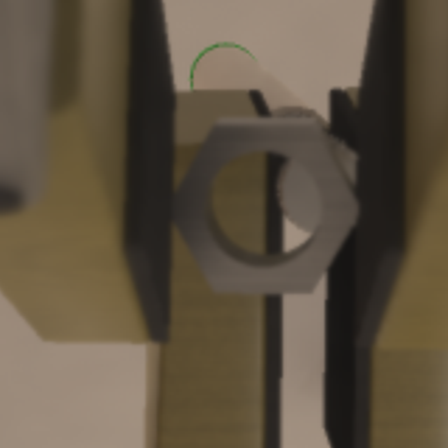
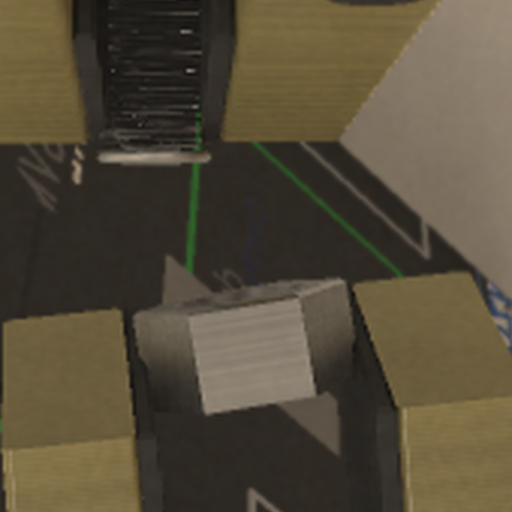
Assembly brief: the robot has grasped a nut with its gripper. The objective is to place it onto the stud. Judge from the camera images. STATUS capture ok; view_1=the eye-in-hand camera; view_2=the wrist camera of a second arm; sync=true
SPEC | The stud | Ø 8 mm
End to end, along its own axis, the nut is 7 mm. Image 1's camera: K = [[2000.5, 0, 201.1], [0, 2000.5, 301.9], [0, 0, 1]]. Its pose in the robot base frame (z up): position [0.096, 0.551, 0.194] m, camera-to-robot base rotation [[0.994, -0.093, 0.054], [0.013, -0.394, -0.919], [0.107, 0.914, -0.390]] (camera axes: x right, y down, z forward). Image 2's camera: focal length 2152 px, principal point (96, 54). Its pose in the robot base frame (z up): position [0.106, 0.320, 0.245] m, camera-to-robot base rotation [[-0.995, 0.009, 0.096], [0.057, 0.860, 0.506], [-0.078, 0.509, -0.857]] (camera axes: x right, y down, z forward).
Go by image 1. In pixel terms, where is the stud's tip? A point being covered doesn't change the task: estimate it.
(325, 190)
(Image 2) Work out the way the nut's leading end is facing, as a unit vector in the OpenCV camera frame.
[-0.17, -0.99, 0.04]
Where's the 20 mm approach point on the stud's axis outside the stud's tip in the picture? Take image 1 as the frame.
(361, 230)
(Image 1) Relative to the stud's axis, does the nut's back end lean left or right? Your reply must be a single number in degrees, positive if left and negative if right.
9.4
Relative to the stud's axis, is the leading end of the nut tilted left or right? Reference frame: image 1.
right
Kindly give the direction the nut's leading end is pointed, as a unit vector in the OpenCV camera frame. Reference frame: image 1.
[0.09, -0.17, 0.98]
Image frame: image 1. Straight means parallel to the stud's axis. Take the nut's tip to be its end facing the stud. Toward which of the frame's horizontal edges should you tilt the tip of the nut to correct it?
Toward the top edge
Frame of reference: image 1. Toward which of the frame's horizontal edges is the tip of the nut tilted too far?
Toward the bottom edge
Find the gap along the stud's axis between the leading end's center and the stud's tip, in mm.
9 mm
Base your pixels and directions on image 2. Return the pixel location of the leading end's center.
(238, 295)
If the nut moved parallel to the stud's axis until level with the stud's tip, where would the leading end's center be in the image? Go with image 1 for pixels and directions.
(256, 182)
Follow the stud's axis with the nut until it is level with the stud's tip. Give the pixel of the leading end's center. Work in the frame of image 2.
(237, 162)
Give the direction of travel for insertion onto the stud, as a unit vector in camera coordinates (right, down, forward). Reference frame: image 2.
[0.00, -1.00, 0.08]
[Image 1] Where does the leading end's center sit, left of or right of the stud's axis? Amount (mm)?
left, 6 mm
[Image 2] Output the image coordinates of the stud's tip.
(154, 162)
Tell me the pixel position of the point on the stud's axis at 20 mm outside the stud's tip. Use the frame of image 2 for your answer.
(155, 456)
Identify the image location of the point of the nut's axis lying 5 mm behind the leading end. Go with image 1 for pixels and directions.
(264, 206)
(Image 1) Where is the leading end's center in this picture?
(268, 199)
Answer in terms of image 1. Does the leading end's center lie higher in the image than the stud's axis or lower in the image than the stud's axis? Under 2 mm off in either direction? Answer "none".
none
